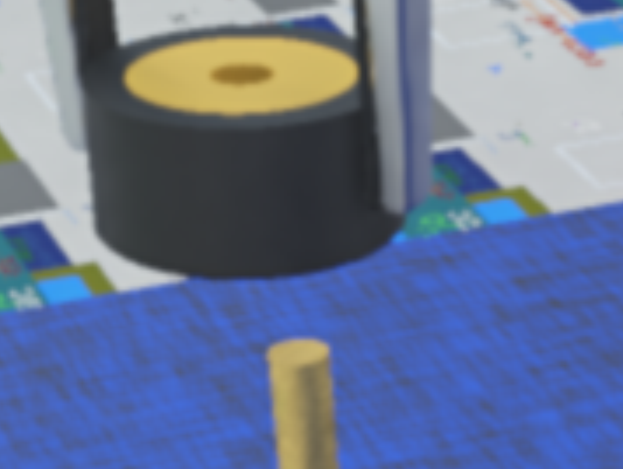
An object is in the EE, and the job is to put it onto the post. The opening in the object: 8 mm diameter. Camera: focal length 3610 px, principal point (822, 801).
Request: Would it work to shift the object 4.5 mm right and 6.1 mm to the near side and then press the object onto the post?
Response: Yes. It's already straight, so go ahead.
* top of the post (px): (298, 352)
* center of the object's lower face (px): (251, 224)
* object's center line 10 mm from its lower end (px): (246, 148)
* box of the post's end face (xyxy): [268, 339, 329, 365]
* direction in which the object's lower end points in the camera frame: [-0.02, 0.87, 0.50]
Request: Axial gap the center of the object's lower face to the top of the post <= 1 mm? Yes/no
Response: no
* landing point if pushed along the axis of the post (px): (261, 334)
